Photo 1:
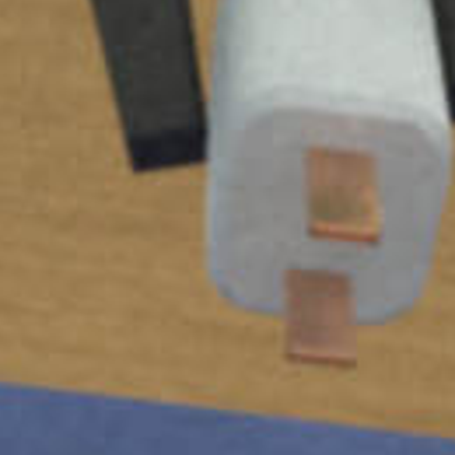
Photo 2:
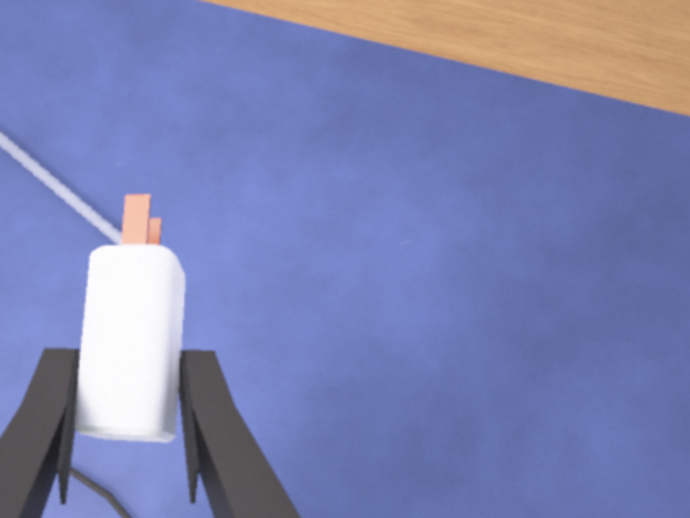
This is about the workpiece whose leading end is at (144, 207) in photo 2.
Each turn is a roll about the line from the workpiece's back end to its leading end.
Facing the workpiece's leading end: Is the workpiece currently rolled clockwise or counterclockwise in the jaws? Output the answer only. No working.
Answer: Clockwise

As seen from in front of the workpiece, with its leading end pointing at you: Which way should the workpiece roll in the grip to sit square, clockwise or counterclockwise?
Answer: Counterclockwise
